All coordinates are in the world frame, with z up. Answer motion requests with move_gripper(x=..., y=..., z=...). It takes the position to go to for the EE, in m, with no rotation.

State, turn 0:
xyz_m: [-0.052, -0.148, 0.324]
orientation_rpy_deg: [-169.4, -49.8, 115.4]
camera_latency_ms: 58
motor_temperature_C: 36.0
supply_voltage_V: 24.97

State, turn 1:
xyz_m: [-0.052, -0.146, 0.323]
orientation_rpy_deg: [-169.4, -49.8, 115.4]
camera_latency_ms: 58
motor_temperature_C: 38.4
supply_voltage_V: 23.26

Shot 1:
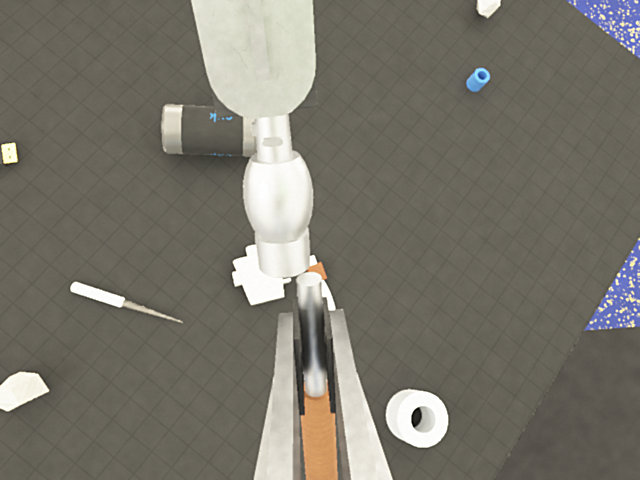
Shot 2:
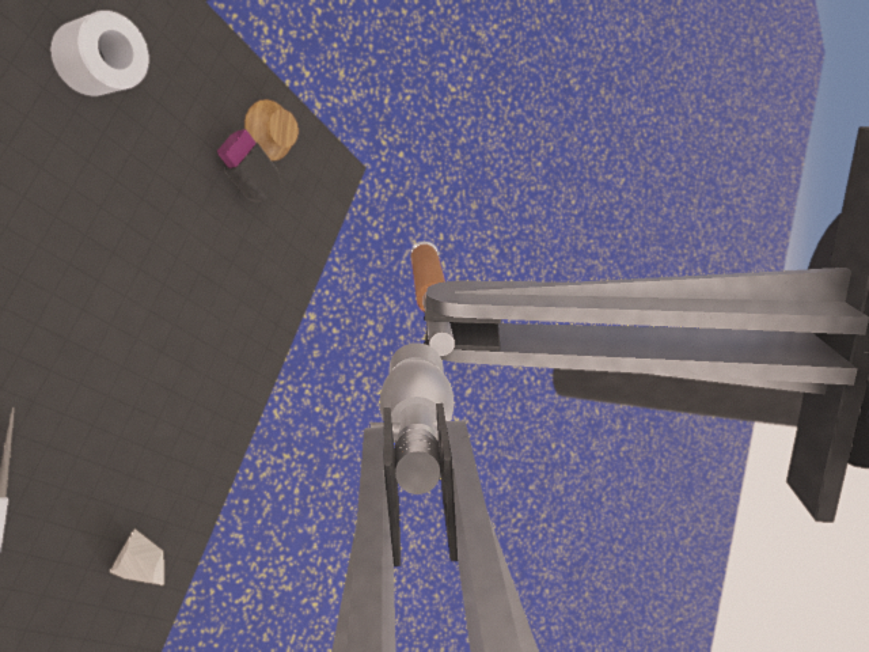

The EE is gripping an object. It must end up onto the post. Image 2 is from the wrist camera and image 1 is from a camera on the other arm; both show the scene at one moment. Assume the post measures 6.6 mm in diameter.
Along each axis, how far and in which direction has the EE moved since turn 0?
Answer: [0.000, 0.002, -0.001]

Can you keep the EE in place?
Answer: move_gripper(x=-0.052, y=-0.146, z=0.323)
